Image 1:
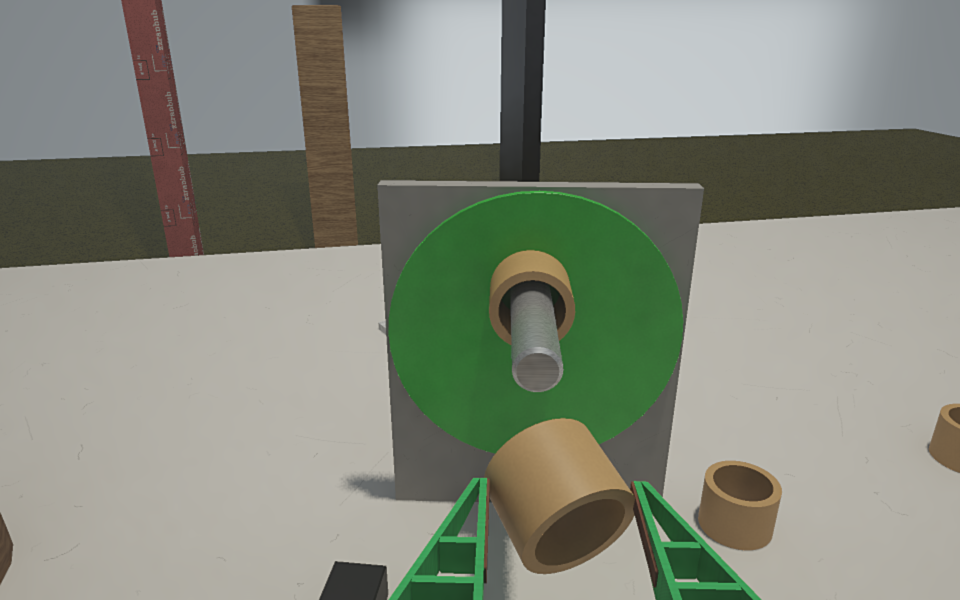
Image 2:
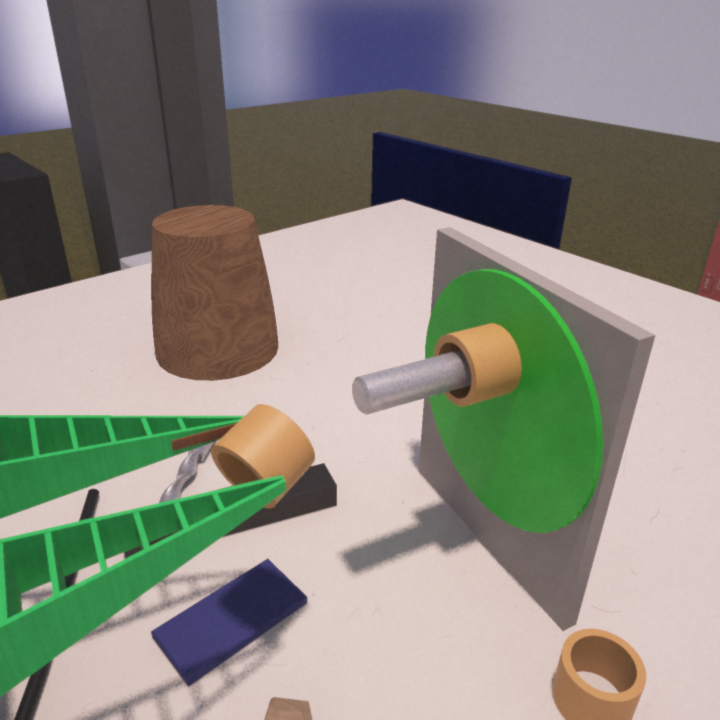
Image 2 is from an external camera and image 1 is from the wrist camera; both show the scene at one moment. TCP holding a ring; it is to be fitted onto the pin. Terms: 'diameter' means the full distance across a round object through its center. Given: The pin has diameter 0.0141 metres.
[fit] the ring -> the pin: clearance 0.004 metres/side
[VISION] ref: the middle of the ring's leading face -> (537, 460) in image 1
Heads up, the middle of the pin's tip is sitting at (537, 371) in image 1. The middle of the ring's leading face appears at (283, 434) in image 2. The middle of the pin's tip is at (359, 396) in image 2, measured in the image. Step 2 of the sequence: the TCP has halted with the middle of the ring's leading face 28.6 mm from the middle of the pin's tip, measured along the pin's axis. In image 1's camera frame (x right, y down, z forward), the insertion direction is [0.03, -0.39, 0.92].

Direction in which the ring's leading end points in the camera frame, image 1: [-0.39, -0.59, 0.71]
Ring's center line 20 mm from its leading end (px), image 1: (578, 529)
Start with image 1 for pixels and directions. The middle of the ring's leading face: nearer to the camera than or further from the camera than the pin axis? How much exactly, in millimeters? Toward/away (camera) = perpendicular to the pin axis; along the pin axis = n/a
Further, 8.1 mm
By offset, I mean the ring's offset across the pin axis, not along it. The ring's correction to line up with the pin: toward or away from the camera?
Toward
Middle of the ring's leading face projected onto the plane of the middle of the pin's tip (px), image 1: (532, 398)
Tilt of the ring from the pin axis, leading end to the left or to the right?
Left
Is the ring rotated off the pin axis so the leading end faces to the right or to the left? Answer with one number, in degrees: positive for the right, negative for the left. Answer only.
-23
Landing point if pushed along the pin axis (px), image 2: (357, 414)
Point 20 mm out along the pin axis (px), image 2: (307, 410)
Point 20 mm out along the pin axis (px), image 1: (541, 411)
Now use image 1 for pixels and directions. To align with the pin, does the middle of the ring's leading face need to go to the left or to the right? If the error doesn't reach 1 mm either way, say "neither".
Right
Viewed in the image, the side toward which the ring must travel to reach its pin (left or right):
Right
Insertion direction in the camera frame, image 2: [0.89, -0.22, 0.40]
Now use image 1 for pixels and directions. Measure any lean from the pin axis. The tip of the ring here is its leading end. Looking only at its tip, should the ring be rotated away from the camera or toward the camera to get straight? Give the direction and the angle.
Away from the camera, 19°
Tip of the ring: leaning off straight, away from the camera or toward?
Toward
